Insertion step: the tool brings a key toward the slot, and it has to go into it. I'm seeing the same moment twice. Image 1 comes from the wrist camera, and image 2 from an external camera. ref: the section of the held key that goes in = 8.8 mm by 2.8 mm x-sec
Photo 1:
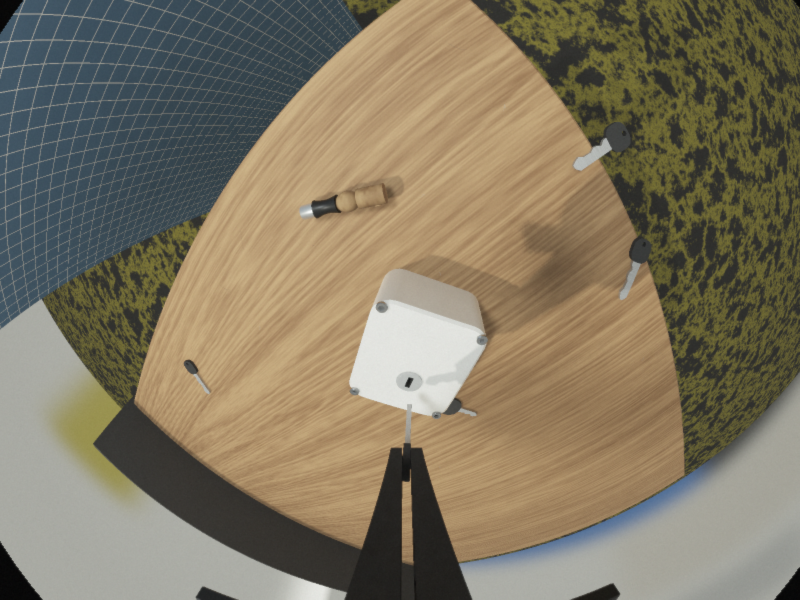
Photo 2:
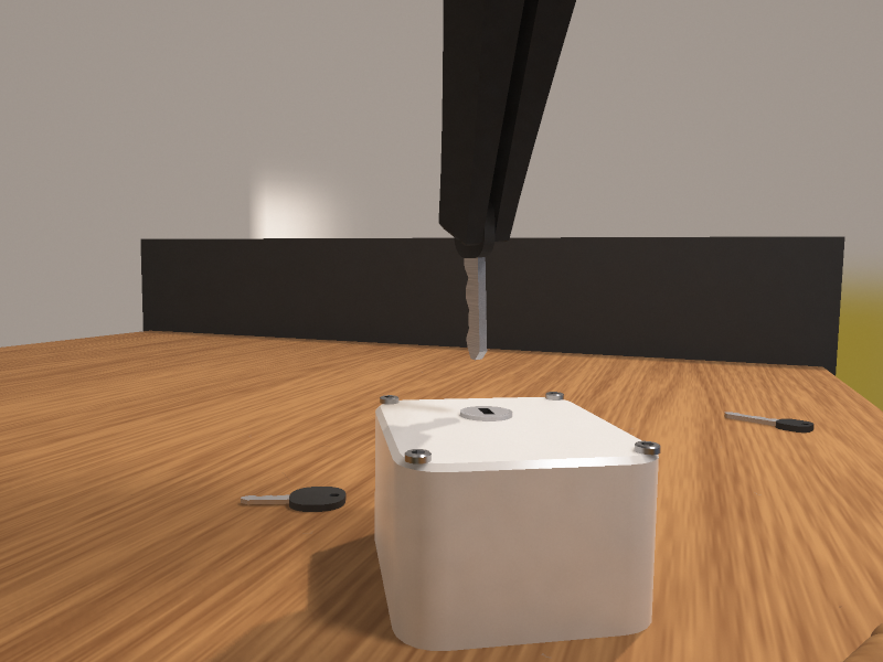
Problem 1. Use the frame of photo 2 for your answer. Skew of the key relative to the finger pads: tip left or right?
Left
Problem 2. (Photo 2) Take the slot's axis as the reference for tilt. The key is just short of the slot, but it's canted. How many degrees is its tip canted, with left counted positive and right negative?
-2.1°
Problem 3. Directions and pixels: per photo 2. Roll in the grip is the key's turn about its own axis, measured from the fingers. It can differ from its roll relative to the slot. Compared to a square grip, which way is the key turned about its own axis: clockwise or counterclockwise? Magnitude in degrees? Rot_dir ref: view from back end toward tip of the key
Clockwise, 0.2°
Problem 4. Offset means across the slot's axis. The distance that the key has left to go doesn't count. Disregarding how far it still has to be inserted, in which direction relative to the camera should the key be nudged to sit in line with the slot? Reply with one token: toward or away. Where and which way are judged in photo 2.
toward
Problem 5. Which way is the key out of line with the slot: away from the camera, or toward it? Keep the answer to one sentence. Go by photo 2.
It is out of line away from the camera.
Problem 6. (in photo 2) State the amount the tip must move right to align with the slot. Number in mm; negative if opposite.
3.5
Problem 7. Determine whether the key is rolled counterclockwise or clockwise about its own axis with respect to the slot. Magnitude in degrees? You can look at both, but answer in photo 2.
Counterclockwise, 18.0°
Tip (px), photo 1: (409, 405)
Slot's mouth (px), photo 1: (408, 382)
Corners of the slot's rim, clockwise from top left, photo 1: (408, 376), (413, 378), (409, 387), (404, 386)
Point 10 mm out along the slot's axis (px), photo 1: (407, 393)
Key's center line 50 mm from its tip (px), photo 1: (406, 474)
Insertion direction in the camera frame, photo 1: [0.09, -0.44, 0.90]
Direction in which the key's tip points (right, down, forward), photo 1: [0.04, -0.42, 0.91]
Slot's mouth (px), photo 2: (486, 411)
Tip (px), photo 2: (476, 359)
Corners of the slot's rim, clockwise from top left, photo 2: (477, 408), (488, 408), (495, 414), (484, 414)
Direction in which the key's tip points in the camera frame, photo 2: [0.03, 0.99, 0.13]
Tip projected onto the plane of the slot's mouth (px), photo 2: (475, 409)
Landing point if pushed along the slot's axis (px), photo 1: (411, 386)
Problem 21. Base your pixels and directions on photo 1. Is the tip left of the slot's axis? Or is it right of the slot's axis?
Right
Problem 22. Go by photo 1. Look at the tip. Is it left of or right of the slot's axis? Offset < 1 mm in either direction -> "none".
Right
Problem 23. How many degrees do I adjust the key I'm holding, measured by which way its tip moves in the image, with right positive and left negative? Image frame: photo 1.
3.0°
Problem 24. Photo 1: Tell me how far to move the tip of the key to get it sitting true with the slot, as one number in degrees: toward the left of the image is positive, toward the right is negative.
-3.0°
